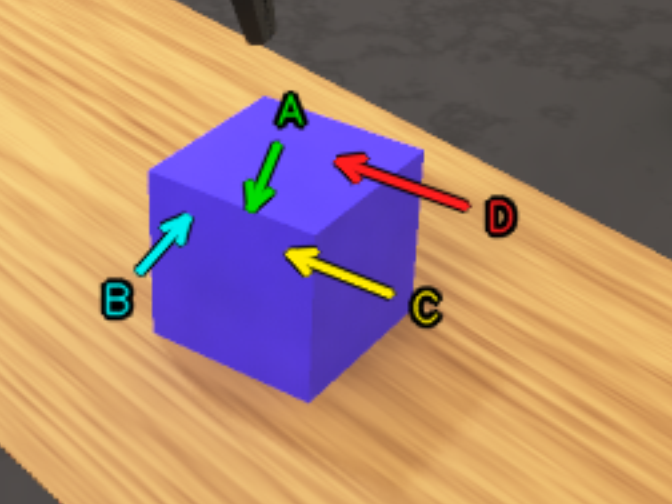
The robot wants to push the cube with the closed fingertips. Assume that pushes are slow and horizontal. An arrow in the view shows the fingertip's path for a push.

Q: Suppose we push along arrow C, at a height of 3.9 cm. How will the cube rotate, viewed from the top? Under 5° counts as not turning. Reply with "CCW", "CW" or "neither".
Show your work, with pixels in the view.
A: The push goes from (389, 293) to (290, 254).
In the view, it goes mostly left.
The center of mass is at (285, 243). Projected to the push's height, it's at (286, 220).
The push's line passes below the center of mass.
Pushing left, below the center of mass, turns it clockwise.
Answer: CW
